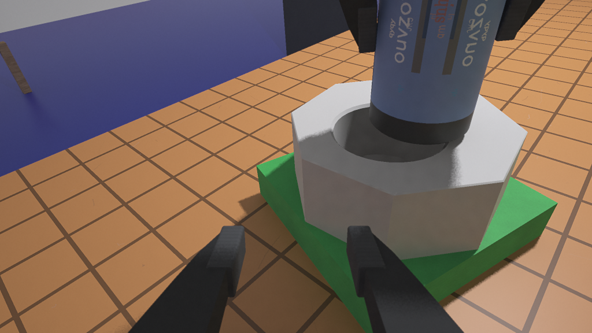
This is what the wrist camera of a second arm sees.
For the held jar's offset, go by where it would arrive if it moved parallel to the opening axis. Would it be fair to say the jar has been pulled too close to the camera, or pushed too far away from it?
pushed

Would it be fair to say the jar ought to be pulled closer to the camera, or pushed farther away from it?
pulled

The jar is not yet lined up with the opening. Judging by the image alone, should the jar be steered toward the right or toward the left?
Toward the left

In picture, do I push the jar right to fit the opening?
No

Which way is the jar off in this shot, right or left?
It's off to the right.
